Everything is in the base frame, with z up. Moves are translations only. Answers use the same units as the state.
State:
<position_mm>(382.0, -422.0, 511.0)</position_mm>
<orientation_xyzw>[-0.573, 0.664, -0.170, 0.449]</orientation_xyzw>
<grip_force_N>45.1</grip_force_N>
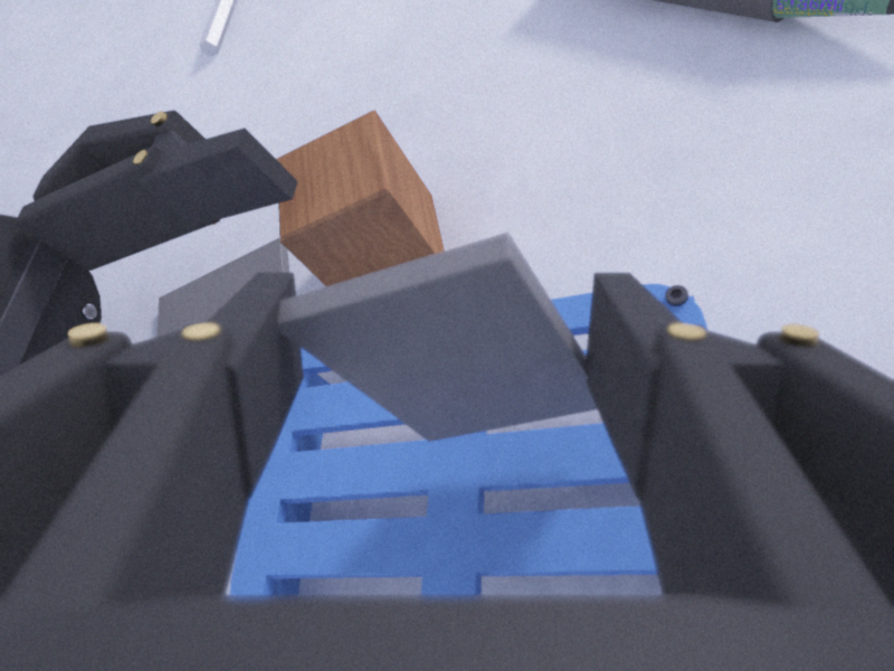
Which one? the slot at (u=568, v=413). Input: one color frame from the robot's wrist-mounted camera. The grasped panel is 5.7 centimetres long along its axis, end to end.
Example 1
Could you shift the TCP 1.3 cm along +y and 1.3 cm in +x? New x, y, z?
(395.0, -409.0, 511.0)

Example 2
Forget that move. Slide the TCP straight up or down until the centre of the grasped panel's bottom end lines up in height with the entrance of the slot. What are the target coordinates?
(382.0, -422.0, 501.3)

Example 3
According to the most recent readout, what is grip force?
45.1 N
